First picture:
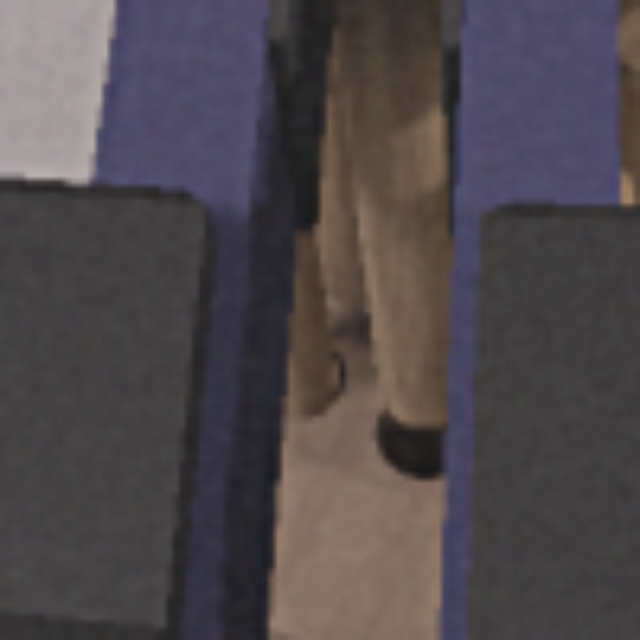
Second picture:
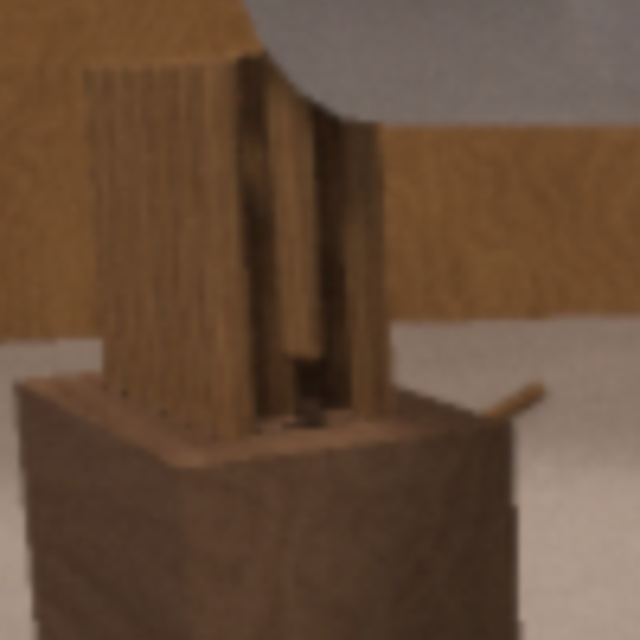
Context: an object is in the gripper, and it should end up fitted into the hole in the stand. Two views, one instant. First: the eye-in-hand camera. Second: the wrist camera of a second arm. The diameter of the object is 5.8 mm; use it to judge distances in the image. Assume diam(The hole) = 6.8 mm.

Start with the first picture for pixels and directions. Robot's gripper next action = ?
It's lined up and straight, so push it straight in.
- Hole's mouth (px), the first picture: [425, 434]
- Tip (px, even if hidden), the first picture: [425, 390]
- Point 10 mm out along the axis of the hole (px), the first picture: [421, 384]
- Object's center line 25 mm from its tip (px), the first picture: [412, 236]
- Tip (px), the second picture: [302, 359]
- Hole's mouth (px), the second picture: [305, 424]
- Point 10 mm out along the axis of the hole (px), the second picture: [301, 349]
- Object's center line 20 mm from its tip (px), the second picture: [294, 207]
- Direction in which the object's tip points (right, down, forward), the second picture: [0.06, 0.96, 0.26]
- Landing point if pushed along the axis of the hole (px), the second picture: [305, 424]
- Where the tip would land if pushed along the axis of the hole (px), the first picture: [428, 433]
